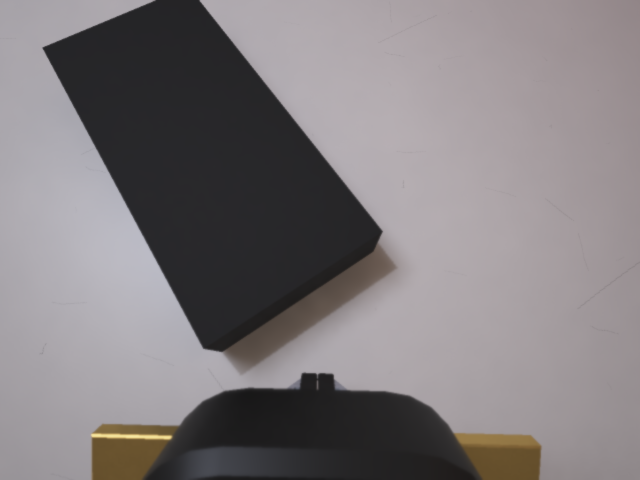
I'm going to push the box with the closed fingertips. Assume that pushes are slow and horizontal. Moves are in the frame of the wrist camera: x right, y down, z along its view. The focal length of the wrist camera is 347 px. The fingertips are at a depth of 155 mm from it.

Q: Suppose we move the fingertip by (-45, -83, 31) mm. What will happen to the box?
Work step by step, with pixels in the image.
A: The push goes from (317, 384) to (234, 205).
In the image, it goes mostly up.
The center of mass is at (203, 146). Projected to the push's height, it's at (196, 134).
The push's line passes through the center of mass.
Pushing up, through the center of mass, slides it with almost no turn.
Answer: It slides along with almost no turn.
